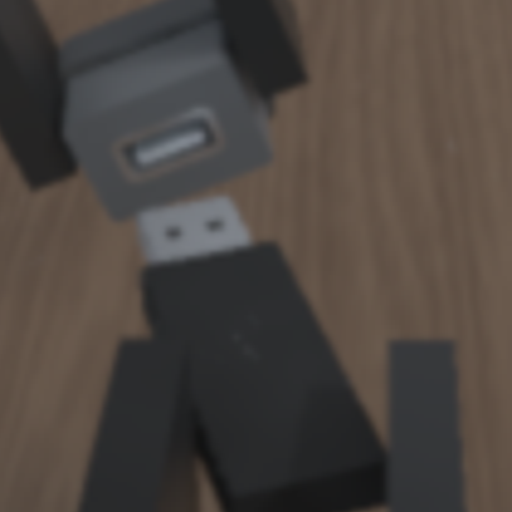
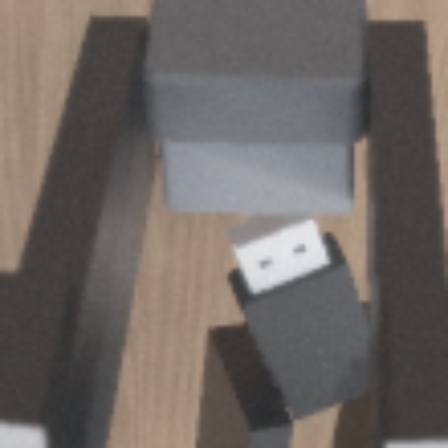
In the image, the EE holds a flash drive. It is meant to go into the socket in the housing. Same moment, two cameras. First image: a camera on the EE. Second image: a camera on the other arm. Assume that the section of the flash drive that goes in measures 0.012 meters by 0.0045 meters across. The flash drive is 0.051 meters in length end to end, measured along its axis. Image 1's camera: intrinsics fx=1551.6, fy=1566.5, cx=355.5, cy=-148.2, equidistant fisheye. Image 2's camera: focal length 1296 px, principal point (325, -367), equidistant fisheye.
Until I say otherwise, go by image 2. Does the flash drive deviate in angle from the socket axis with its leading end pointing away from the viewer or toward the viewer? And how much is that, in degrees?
7 degrees toward

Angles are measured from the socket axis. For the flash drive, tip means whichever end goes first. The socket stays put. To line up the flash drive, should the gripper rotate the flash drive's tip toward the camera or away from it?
Rotate the tip 7° away from the camera.

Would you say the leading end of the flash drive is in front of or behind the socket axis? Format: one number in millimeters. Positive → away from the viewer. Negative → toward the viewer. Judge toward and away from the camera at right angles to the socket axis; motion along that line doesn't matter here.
2.8

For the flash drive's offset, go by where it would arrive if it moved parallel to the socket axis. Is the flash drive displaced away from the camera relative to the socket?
Yes

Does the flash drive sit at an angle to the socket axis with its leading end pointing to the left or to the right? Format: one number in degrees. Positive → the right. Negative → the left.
-11

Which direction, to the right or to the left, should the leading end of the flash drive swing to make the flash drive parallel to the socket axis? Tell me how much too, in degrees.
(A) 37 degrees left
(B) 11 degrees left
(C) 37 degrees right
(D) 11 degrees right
D

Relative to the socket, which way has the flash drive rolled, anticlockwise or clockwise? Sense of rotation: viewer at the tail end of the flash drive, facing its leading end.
clockwise
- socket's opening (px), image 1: (168, 145)
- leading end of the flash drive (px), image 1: (183, 217)
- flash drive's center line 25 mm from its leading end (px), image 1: (239, 343)
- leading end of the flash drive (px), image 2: (268, 223)
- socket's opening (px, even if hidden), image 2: (261, 168)
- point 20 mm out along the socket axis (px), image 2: (265, 266)
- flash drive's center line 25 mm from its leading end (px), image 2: (303, 312)
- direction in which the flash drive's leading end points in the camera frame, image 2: [-0.18, -0.86, -0.47]
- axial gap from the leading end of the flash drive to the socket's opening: 13.7 mm
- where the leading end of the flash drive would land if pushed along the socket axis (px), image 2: (266, 154)
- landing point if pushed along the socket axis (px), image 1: (180, 161)
